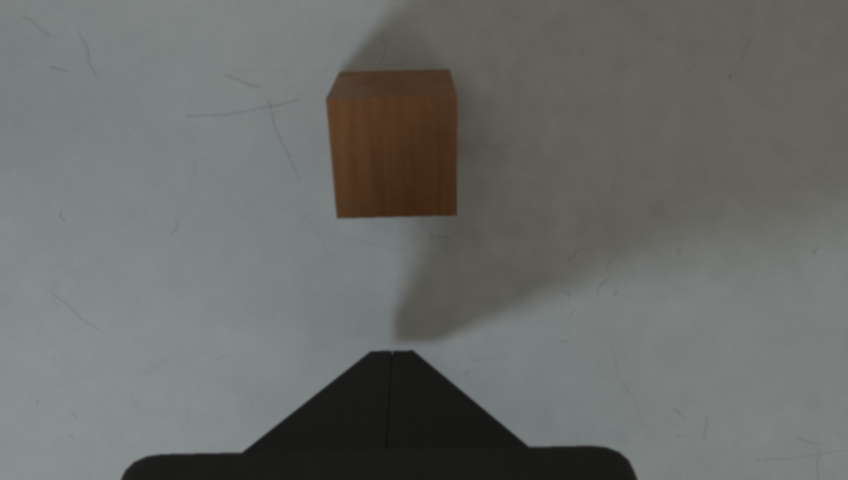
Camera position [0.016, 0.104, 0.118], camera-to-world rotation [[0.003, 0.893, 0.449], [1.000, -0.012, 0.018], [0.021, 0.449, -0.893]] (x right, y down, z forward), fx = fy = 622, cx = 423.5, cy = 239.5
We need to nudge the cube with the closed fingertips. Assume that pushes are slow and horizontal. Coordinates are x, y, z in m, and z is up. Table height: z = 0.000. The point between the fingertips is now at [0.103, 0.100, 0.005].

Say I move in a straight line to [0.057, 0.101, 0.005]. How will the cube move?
It slides along with almost no turn.

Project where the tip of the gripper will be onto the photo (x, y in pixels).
[396, 165]

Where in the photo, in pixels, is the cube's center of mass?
[395, 140]

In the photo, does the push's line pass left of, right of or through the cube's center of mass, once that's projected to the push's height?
Through it
